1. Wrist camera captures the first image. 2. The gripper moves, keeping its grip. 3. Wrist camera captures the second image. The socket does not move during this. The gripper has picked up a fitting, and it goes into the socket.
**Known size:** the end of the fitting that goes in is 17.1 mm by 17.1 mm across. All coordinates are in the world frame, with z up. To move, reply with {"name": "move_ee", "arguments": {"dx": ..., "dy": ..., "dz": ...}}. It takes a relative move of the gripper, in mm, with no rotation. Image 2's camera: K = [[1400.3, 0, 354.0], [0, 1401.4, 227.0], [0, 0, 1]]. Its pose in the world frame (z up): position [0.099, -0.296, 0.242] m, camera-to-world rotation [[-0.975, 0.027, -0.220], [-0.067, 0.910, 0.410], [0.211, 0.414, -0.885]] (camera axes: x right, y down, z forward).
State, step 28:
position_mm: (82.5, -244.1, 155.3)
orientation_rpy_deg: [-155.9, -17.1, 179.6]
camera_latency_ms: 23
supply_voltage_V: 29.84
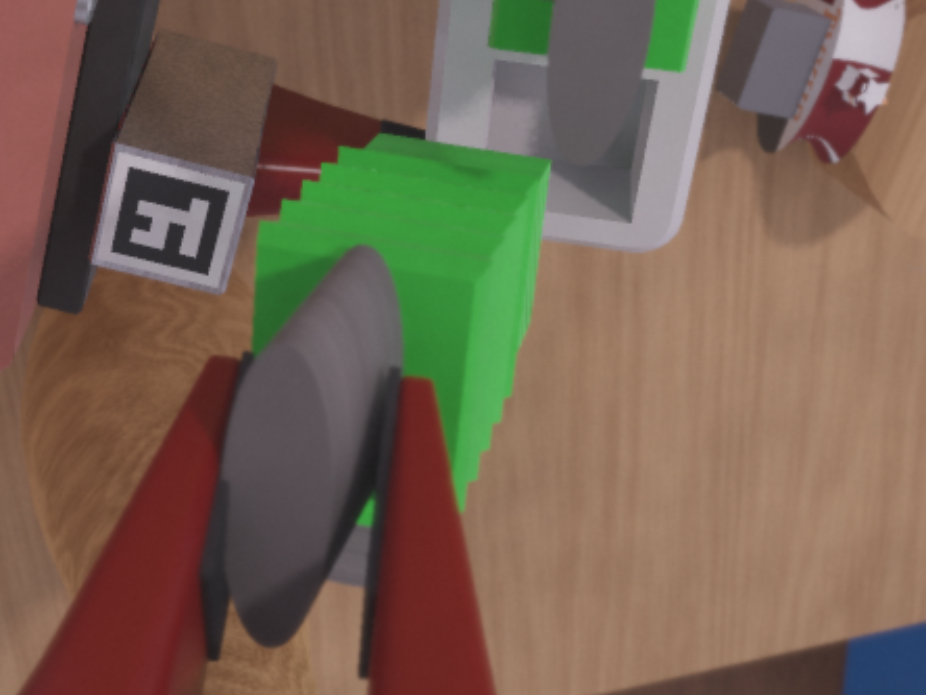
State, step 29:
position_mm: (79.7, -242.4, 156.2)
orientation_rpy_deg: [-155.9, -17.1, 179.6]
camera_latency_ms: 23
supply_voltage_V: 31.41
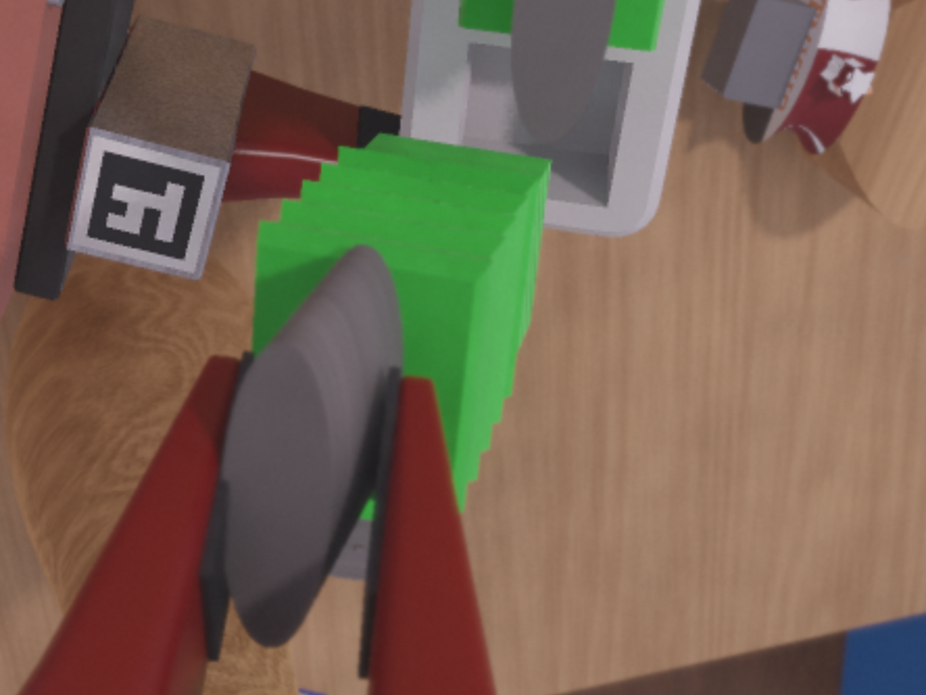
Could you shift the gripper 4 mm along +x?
{"name": "move_ee", "arguments": {"dx": 4.0, "dy": 0.0, "dz": 0.0}}
